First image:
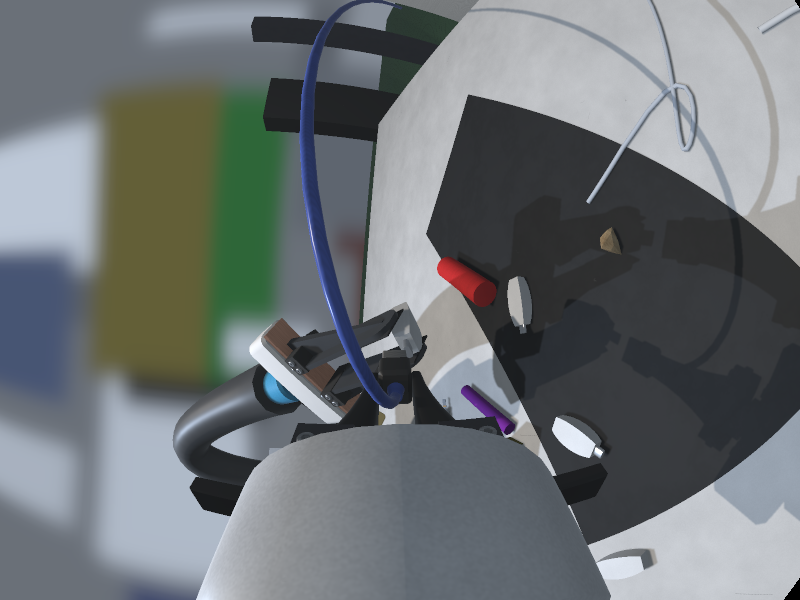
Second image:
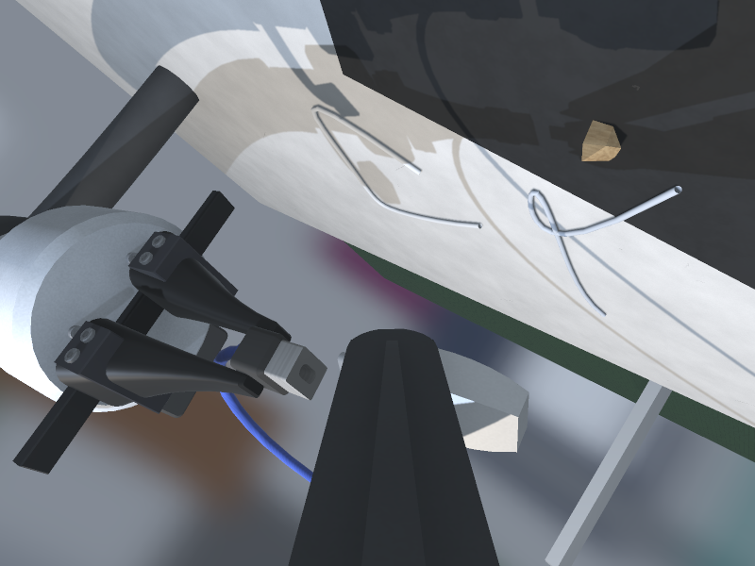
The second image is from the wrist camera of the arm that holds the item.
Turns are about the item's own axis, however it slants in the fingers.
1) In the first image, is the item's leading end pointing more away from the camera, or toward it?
Toward
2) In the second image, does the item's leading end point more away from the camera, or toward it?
Away
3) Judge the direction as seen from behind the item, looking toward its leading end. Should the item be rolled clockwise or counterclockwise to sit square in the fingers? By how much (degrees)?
Clockwise, 15 deg
